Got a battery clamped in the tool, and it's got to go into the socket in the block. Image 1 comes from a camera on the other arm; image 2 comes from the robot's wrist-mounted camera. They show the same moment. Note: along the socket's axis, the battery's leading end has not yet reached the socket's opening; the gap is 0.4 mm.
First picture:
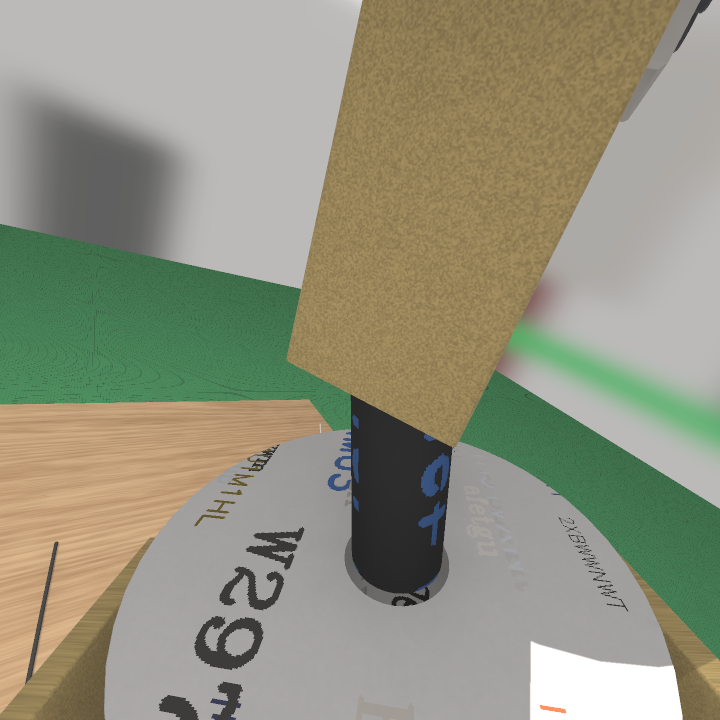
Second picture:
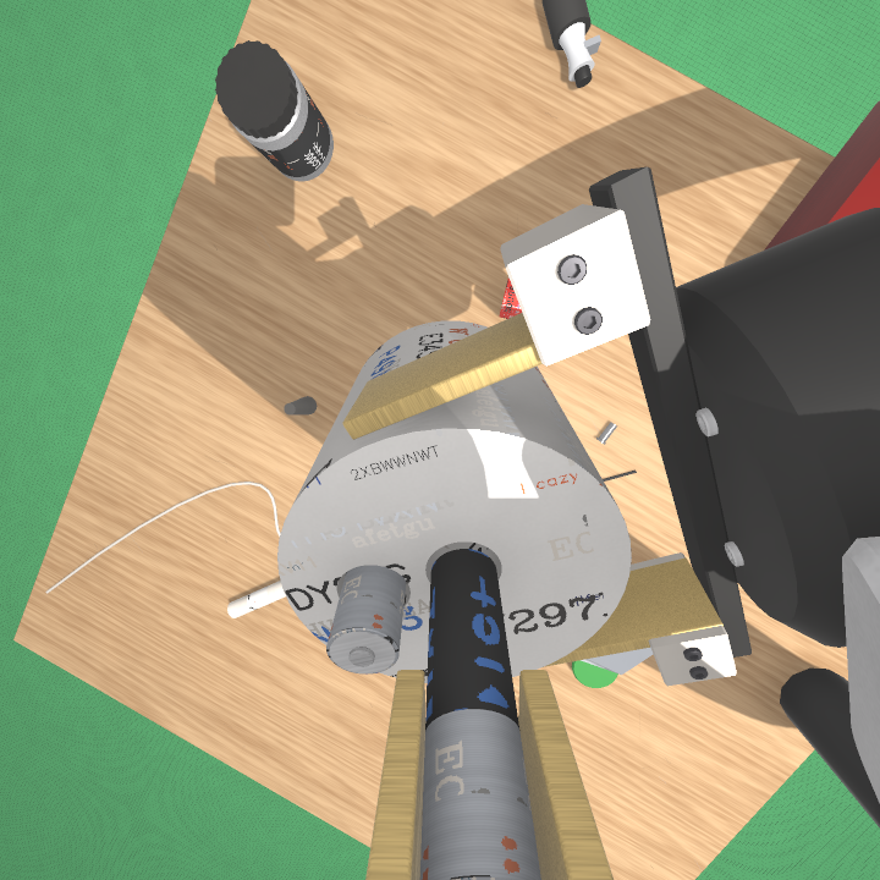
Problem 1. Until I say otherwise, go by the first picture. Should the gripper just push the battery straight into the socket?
Yes. It's lined up and straight, so slide it straight in.
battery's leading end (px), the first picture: (396, 553)
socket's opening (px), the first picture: (396, 555)
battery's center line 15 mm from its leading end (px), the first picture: (399, 473)
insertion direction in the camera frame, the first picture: [0.00, 0.95, 0.30]
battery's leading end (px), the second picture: (463, 572)
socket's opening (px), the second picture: (463, 570)
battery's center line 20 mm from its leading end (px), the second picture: (468, 658)
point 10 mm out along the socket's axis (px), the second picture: (465, 608)
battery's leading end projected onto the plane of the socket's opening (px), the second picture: (463, 570)
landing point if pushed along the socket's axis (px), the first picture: (396, 555)

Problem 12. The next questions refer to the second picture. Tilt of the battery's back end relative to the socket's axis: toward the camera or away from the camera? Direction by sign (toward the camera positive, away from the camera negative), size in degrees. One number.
0
